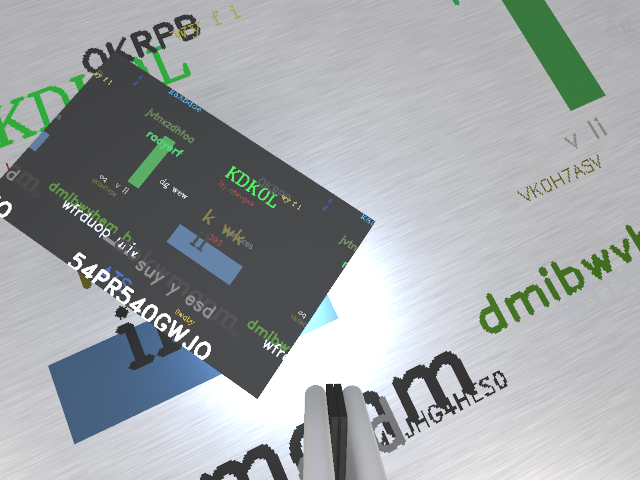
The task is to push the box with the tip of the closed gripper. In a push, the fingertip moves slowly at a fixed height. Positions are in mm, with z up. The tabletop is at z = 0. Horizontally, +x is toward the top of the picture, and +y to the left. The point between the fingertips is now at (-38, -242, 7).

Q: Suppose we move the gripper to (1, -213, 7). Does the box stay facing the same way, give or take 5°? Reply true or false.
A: true

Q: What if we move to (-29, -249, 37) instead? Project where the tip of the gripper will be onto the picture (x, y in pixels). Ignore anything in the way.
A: (372, 406)

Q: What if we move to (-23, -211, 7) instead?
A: (233, 368)

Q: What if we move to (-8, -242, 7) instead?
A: (331, 320)

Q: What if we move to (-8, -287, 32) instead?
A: (506, 317)
